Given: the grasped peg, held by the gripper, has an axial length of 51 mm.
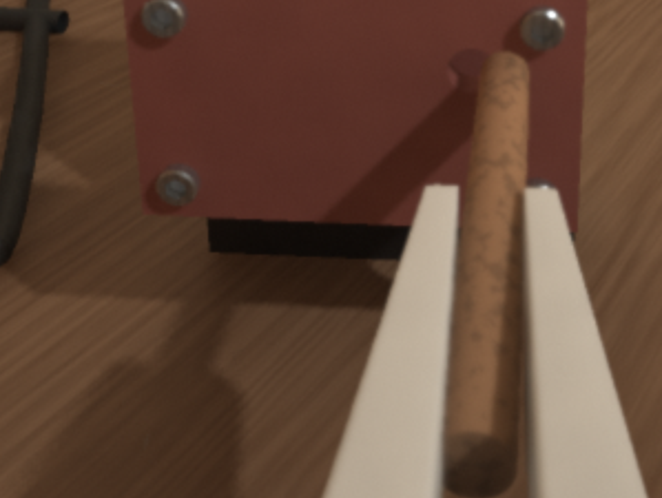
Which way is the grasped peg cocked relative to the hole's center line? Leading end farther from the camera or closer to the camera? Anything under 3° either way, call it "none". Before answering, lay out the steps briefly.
If it were straight, the grasped peg would be seen about 32° from end-on
It's seen about 32° from end-on
Its rear end leans 32 - 32 = 0°
=> none

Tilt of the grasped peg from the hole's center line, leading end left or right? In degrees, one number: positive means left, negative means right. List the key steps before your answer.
Leading end at (505,73)
50 mm back along its center line: (475,449)
If it were straight, that would be at (494,454)
The difference has a component of 18.8 px left
At about 13.67 px/mm, that's 18.8 / 13.67 = 1.4 mm
Its rear end leans asin(1.4 / 50) = 2° that way, so its leading end points right
=> -2

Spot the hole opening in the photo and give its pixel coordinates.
(472,71)

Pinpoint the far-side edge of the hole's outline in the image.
(470,93)

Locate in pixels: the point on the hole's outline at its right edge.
(497,72)

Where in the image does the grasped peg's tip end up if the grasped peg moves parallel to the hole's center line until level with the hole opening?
(505,72)
